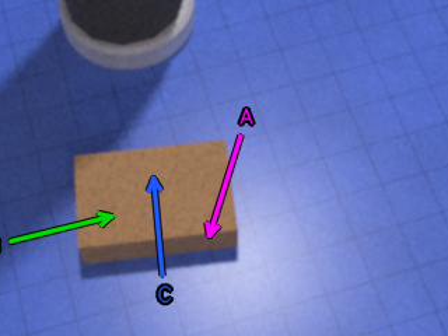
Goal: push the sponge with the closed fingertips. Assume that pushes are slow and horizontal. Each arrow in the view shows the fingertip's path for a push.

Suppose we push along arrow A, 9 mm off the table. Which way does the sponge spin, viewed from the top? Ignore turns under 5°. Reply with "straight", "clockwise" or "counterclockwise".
clockwise
